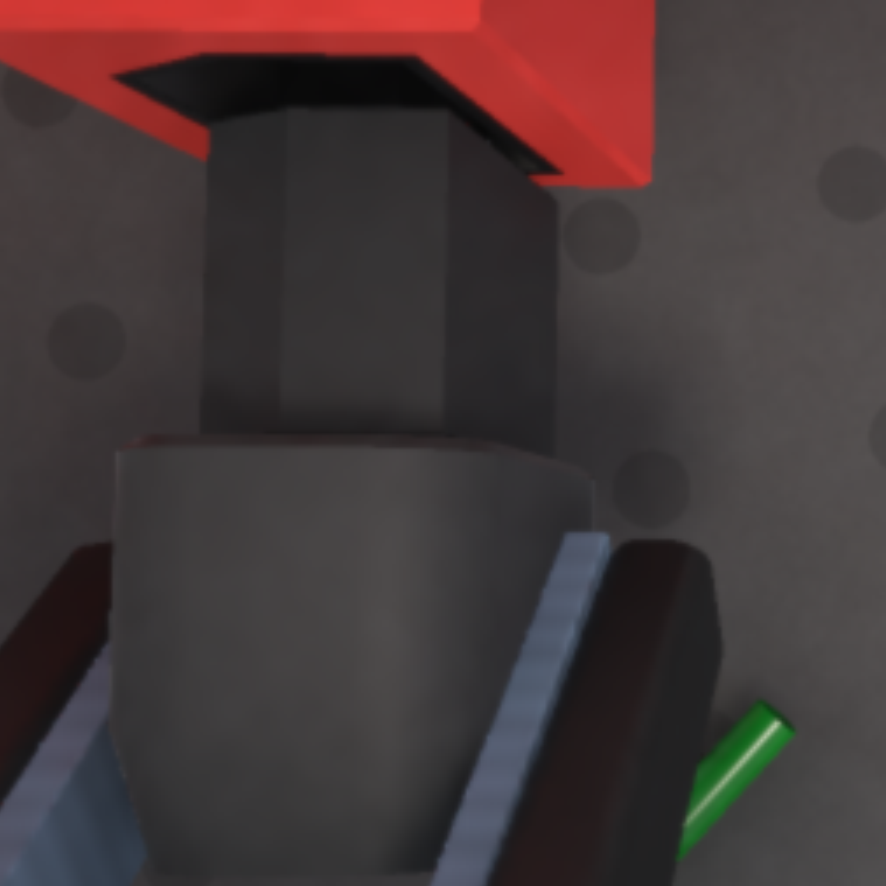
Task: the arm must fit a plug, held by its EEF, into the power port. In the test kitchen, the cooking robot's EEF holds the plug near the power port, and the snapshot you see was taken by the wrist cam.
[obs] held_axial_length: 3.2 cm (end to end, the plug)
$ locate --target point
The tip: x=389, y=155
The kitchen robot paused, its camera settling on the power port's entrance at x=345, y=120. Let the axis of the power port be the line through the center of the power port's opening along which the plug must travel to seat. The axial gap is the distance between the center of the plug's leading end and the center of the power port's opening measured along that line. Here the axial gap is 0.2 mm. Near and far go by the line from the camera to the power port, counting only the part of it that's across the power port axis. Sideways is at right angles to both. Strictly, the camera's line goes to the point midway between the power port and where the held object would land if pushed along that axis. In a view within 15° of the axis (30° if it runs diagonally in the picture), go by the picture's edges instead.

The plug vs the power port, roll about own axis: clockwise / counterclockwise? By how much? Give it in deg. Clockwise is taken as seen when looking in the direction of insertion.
1.6 degrees clockwise
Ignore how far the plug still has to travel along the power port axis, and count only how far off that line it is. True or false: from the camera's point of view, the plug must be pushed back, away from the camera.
False
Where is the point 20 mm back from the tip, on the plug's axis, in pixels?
x=379, y=585
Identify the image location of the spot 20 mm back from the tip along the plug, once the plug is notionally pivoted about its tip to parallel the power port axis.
x=379, y=585
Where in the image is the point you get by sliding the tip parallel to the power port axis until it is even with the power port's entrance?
x=389, y=151
